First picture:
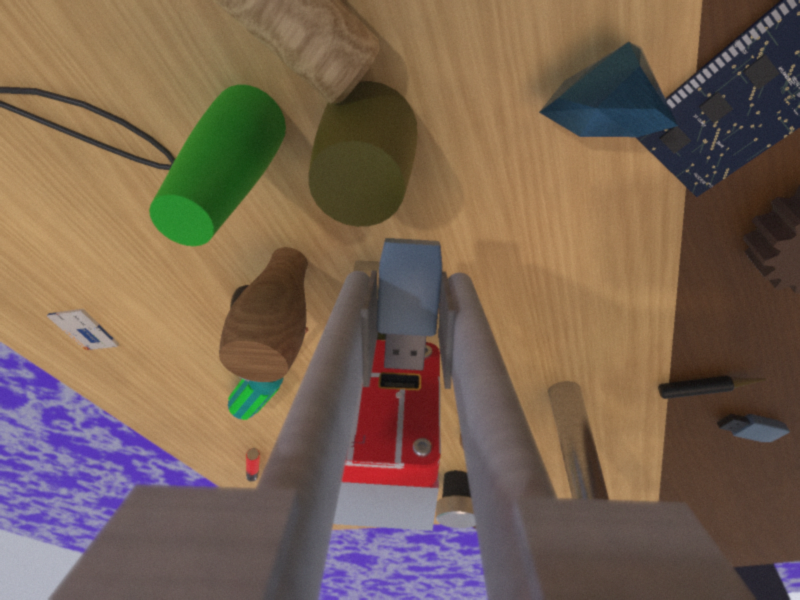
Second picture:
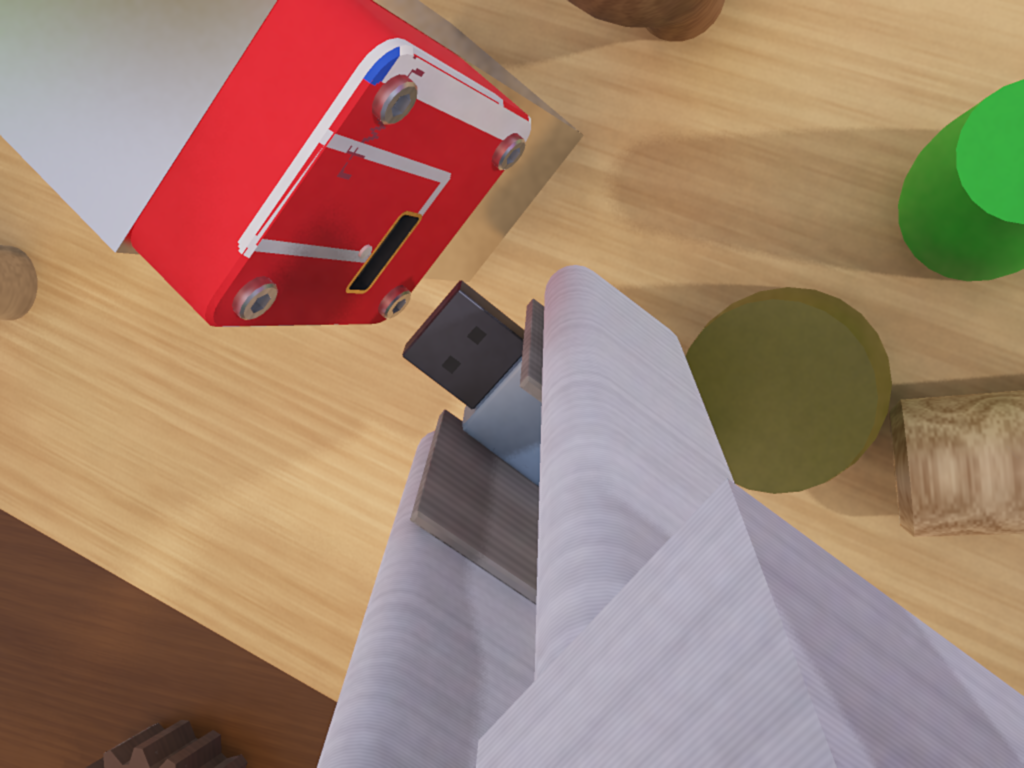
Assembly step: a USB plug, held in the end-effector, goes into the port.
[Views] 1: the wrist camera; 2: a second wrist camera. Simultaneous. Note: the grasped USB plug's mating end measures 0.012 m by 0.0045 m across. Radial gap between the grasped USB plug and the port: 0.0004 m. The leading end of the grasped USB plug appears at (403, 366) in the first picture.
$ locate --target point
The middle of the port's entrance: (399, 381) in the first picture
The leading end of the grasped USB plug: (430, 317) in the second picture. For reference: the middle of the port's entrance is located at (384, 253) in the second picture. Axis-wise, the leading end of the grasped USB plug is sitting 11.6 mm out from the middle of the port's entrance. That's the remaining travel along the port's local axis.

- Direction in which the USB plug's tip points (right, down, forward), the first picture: [-0.06, 0.95, 0.32]
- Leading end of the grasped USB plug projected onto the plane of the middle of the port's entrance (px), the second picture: (369, 259)
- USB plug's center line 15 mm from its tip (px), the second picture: (519, 386)
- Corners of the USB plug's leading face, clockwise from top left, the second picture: (460, 278), (458, 288), (400, 356), (404, 344)
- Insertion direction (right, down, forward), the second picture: [-0.71, -0.67, 0.21]
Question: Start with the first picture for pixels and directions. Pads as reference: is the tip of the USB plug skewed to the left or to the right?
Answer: Left
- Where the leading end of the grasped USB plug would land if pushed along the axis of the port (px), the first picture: (403, 387)
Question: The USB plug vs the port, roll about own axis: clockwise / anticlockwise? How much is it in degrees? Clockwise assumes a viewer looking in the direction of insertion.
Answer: Anticlockwise, 2 degrees
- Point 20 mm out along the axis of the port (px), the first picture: (399, 342)
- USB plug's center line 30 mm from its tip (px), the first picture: (410, 272)
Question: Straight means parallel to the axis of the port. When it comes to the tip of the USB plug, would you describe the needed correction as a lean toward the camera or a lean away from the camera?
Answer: Away
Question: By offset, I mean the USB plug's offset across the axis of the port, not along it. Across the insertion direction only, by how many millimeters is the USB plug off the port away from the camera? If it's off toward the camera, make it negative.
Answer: -2 mm
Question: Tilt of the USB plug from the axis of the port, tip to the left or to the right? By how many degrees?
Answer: Left, 3 degrees
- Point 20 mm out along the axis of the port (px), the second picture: (489, 352)
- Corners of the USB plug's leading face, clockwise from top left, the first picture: (384, 361), (422, 364), (423, 370), (383, 368)
